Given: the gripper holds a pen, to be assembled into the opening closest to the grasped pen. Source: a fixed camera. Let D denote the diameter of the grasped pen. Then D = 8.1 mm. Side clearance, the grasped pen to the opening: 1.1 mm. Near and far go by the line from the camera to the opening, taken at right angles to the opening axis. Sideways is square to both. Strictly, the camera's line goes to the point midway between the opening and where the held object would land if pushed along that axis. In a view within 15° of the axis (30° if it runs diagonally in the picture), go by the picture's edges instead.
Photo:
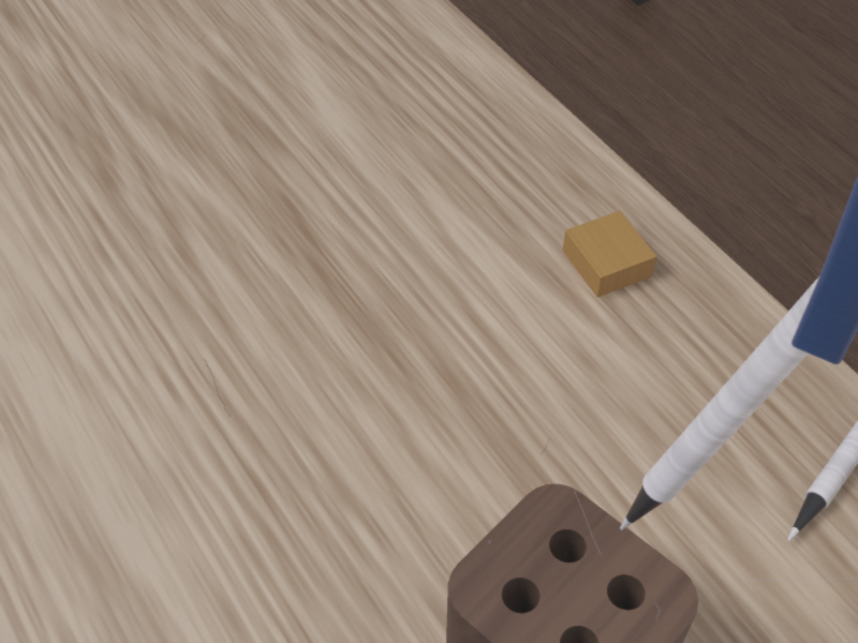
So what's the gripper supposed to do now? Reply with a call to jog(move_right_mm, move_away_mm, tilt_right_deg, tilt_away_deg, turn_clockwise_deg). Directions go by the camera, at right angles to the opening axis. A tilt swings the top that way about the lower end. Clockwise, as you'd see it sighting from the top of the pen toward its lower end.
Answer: jog(5.7, 3.8, -16, -9, 0)
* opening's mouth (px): (626, 592)
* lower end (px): (621, 528)
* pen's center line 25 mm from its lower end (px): (670, 474)
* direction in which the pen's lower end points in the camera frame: [-0.32, 0.62, 0.72]
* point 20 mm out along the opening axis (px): (636, 558)
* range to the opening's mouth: 32.3 cm
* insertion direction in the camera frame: [0.00, 0.62, 0.78]
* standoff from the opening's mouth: 39 mm
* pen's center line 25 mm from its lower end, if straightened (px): (636, 475)
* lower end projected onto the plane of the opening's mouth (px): (602, 597)
